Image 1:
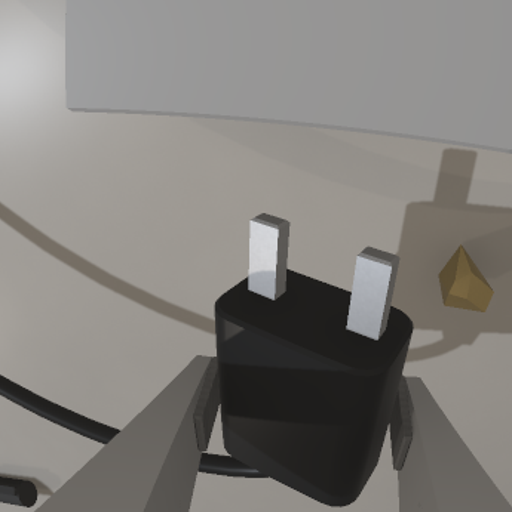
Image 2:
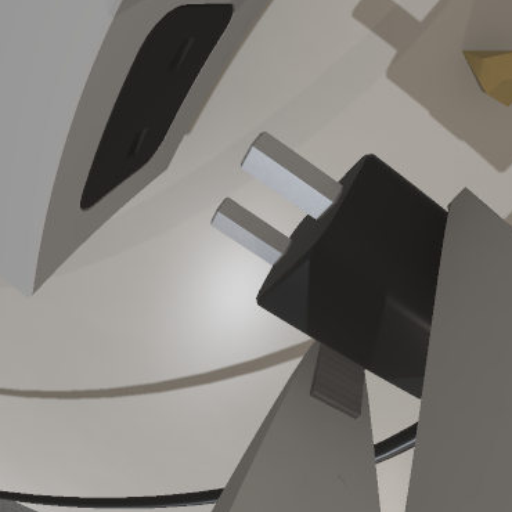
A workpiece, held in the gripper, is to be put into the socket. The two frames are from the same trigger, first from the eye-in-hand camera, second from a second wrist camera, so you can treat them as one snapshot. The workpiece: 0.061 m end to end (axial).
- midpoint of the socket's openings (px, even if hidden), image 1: [337, 92]
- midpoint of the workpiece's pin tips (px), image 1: [321, 235]
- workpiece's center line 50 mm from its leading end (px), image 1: [303, 424]
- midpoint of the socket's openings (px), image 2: [156, 101]
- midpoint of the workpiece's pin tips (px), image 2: [231, 182]
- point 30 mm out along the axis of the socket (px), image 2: [272, 181]
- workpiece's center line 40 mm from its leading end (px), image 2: [402, 298]
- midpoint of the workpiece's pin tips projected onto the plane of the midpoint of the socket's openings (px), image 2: [131, 113]
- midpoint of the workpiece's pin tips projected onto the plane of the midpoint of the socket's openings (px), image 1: [336, 101]
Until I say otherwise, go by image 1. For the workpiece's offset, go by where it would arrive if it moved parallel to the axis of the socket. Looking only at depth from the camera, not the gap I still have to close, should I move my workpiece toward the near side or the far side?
Toward the far side.
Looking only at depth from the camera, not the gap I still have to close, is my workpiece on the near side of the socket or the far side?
It's on the near side.
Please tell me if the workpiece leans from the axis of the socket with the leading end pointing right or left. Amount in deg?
0°
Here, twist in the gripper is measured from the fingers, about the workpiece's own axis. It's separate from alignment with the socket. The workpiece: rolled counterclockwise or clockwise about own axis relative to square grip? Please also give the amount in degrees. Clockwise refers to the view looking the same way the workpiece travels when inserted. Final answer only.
counterclockwise, 26°
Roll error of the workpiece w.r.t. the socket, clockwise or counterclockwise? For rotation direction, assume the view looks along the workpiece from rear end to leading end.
counterclockwise
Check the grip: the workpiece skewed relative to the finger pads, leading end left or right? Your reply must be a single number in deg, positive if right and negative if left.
0
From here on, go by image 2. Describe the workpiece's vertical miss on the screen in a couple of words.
Too far down
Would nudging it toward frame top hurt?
No
